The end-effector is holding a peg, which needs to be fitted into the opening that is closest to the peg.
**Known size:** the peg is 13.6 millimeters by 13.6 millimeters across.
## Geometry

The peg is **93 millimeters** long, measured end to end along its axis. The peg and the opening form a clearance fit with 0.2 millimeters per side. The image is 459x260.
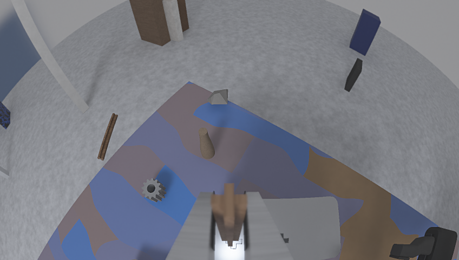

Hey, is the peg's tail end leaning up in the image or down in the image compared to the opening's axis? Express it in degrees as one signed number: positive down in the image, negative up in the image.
-11
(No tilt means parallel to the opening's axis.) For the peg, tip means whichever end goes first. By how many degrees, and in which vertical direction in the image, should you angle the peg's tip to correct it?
11° up
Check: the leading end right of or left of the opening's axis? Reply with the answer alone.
Left
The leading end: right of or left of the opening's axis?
Left
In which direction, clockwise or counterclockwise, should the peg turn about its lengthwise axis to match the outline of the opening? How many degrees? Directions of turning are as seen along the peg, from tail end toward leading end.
Clockwise, 3 degrees
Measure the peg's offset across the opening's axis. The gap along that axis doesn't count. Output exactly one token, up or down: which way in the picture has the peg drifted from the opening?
up
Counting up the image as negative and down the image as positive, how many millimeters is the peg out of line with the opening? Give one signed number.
-2.5 mm
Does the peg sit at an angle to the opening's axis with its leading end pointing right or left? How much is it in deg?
0 degrees
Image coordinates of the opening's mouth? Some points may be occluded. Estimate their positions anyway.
(233, 241)
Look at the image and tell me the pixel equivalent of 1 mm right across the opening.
1.1
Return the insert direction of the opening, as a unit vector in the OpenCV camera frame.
[0.01, 0.54, 0.84]
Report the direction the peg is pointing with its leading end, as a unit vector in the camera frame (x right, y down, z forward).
[0.01, 0.69, 0.73]
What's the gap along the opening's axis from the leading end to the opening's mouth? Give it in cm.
Can't tell exactly when looking along the axis: roughly 0.10 to 1.90 cm. A side view would settle it.
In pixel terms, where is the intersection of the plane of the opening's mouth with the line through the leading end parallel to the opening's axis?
(230, 238)
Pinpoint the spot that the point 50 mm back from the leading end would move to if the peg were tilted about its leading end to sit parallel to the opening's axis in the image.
(229, 240)
